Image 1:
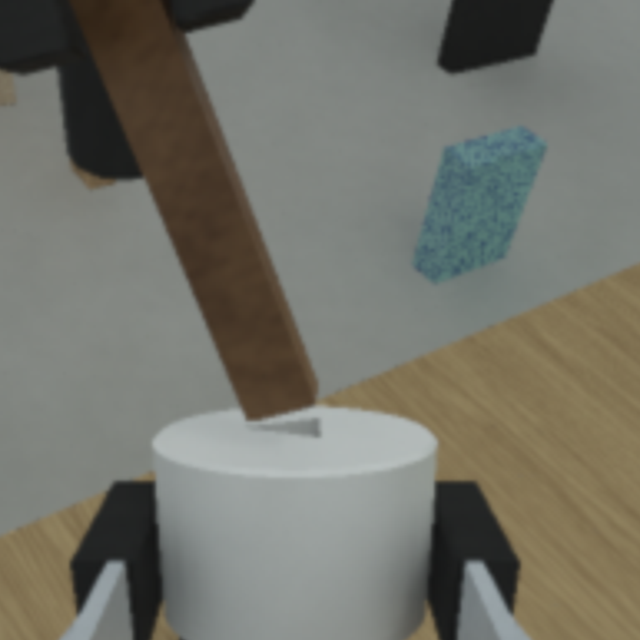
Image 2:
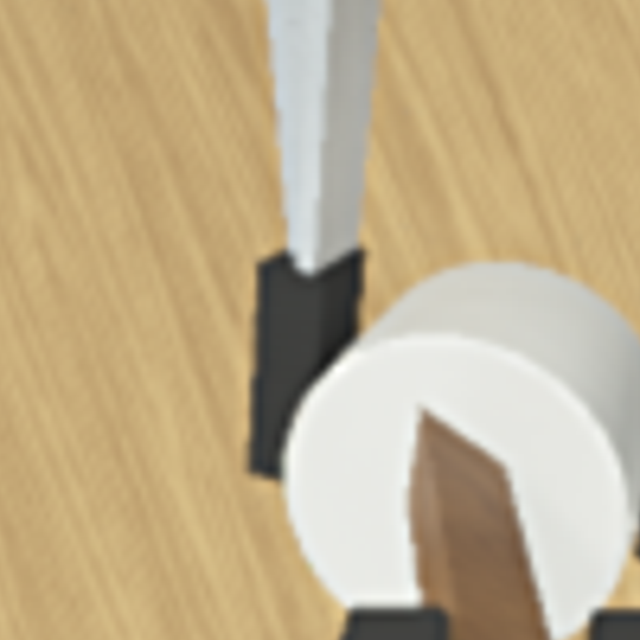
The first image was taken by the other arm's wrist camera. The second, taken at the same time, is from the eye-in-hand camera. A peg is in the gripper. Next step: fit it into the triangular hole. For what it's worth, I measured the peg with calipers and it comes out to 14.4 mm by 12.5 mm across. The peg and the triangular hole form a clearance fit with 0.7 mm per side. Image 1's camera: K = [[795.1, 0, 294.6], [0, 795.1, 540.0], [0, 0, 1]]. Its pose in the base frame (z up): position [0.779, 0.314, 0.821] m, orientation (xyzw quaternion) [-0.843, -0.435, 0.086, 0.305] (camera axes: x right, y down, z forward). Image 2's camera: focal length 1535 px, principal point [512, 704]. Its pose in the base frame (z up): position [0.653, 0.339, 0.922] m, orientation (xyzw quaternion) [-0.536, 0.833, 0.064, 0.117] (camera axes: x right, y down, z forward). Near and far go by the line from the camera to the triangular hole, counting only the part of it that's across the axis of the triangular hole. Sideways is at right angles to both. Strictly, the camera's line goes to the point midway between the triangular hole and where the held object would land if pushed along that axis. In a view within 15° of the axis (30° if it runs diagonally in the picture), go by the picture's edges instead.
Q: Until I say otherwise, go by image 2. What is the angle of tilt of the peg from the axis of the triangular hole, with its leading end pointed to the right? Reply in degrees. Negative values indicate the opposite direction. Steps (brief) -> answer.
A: Leading end at [443, 455]
30 mm back along its center line: [466, 573]
If it were straight, that would be at [370, 560]
The difference has a component of 87.2 px to the right
At about 8.69 px/mm, that's 87.2 / 8.69 = 10.0 mm
Its tail end leans asin(10.0 / 30) = 19° that way, so its leading end points to the left
=> -19
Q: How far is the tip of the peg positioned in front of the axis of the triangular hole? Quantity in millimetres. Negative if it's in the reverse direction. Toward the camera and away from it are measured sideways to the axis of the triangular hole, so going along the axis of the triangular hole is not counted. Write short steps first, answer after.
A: Image 2: leading end at [443, 455], triangular hole at [449, 540]
Image 1: leading end at [295, 406], triangular hole at [294, 427]
Let g be the gap along the axis, d the offset away from image 2's camera, and s the offset to the right in image 2
s ≈ -7.0 mm
In image 2 it looks -9.0 mm out along the axis: 0.53 g + 0.85 d + 0.03 s = -9.0
In image 1 it looks 3.3 mm out along the axis: 0.98 g + 0.2 d + 0.09 s = 3.3
Solving: g = 7.0 mm, d = -14.7 mm
=> +14.7
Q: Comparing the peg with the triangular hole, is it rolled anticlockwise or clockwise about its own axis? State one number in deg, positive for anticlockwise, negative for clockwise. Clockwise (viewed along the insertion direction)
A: -4
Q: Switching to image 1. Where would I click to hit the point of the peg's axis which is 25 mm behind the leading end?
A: [234, 253]
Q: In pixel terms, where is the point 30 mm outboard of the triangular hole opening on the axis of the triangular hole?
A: [293, 253]
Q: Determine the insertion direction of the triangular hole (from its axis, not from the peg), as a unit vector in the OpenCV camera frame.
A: [0.00, 0.93, 0.36]
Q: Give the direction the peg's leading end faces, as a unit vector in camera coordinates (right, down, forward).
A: [0.37, 0.87, 0.33]
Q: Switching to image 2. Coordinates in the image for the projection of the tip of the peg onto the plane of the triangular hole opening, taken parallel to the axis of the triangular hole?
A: [458, 434]
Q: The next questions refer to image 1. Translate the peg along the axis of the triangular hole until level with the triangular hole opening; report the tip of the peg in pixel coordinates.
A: [295, 449]
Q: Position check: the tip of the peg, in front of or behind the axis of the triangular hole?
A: in front
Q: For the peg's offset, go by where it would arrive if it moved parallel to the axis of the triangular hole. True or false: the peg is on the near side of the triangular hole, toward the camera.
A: True
